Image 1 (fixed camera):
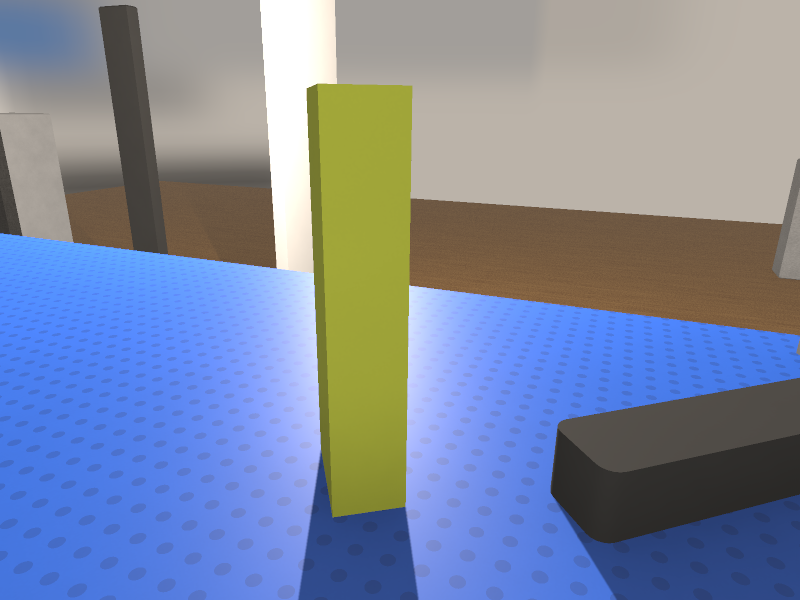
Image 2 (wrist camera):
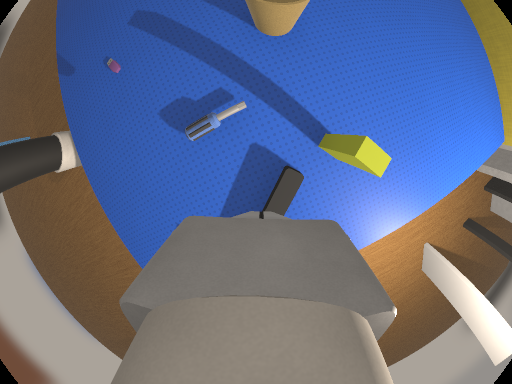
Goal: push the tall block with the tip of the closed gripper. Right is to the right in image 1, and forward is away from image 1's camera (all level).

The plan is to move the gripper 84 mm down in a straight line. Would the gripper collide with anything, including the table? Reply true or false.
false
